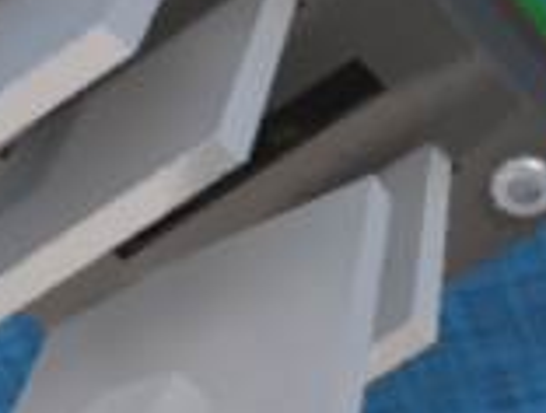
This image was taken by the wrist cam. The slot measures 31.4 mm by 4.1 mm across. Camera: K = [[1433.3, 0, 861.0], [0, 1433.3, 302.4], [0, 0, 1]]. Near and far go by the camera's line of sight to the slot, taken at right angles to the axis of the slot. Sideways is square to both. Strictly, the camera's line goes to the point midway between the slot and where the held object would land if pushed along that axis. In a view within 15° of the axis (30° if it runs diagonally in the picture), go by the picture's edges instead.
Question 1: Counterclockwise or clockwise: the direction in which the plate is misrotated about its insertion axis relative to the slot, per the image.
clockwise
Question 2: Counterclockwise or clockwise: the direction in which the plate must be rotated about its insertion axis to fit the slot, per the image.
counterclockwise
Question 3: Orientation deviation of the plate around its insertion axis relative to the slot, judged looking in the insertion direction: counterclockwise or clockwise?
clockwise
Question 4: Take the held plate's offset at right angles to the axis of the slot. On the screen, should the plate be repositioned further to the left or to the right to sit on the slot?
It should be repositioned further to the left.
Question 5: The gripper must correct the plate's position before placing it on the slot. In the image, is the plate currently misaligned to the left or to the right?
To the right
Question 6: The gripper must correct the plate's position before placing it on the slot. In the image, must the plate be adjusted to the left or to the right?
To the left
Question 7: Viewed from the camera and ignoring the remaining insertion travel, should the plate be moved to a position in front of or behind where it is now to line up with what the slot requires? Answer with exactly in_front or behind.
in_front
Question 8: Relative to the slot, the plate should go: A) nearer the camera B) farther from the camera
A
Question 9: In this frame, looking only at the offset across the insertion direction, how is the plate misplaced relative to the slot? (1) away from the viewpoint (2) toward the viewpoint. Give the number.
1
